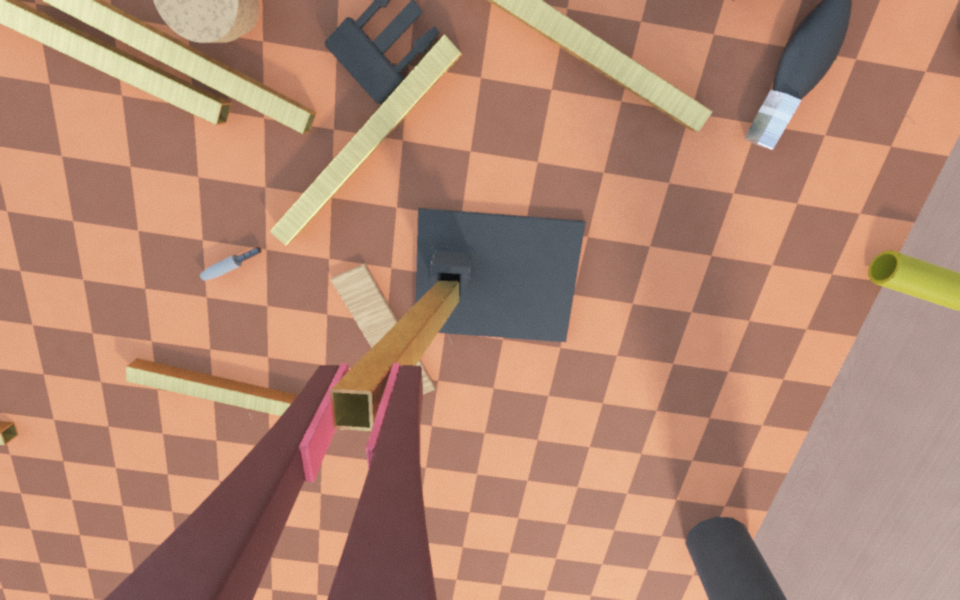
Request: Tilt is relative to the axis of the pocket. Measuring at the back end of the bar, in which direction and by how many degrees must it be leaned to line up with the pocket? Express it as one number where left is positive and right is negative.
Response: -8°
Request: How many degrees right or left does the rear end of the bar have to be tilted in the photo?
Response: 8° right.
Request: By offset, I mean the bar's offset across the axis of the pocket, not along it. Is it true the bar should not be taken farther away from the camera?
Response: Yes
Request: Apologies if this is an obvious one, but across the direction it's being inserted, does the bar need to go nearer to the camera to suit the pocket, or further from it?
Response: nearer
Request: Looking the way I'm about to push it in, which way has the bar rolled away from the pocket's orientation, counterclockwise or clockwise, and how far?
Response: Counterclockwise, 5°.
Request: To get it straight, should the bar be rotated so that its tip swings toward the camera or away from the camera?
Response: Toward the camera
